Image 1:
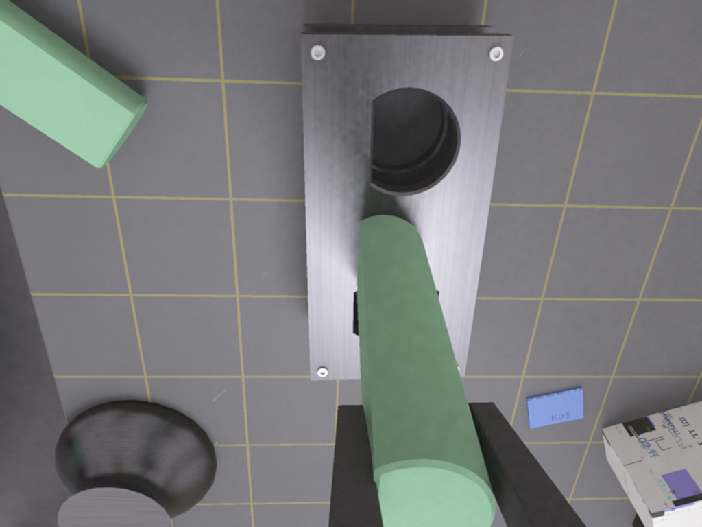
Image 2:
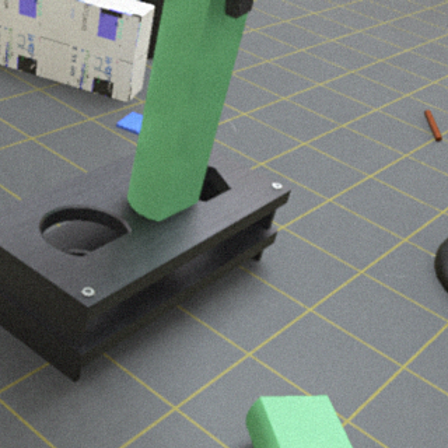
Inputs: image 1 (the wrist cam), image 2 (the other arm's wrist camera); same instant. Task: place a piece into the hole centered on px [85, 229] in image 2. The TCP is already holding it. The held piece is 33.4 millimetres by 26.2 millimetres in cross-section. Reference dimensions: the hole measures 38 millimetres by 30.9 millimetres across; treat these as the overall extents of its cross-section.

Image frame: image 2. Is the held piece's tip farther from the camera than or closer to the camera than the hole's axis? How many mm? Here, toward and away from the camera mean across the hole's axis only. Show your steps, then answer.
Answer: Image 2: tip at (162, 203), hole at (85, 229)
Image 1: tip at (382, 252), hole at (405, 144)
Let g be the gap along the axis, d the offset away from image 2's camera, and s the offset to the right in image 2
s ≈ 31.8 mm
In image 2 it looks 16.3 mm out along the axis: 0.84 g + 0.55 d - 0.03 s = 16.3
In image 1 it looks 34.2 mm out along the axis: 0.32 g + 0.93 d + 0.17 s = 34.2
Solving: g = 0.3 mm, d = 30.8 mm
Final answer: Farther, 30.8 mm
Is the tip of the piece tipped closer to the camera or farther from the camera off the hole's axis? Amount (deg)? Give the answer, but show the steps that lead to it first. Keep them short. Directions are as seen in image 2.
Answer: If it were straight, the piece would be seen about 60° from end-on
It's seen about 58° from end-on
Its tail end leans 60 - 58 = 2° closer to the camera, so its tip points farther from the camera
Final answer: Farther, 2°
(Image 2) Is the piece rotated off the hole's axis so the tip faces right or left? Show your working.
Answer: Tip at (162, 203)
50 mm back along its center line: (186, 101)
If it were straight, that would be at (183, 99)
The difference has a component of 3.4 px right
At about 2.42 px/mm, that's 3.4 / 2.42 = 1.4 mm
Its tail end leans asin(1.4 / 50) = 2° that way, so its tip points left
Final answer: Left
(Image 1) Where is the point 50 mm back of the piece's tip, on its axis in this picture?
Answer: (391, 325)
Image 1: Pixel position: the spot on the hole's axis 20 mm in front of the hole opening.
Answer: (414, 162)
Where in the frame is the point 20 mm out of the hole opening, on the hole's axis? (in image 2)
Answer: (90, 188)
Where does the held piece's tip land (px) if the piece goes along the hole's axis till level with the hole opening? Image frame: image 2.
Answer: (162, 204)
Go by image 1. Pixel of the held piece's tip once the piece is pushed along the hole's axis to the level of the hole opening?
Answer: (382, 251)
